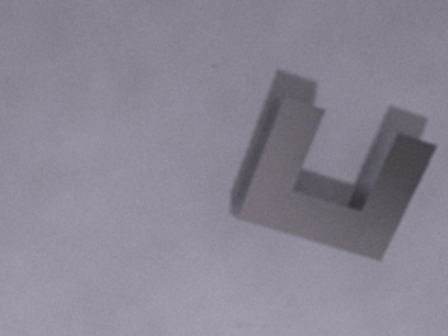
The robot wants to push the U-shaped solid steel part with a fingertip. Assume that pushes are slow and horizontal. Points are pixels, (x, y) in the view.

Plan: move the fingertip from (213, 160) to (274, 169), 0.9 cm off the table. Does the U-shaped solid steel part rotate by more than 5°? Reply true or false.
false
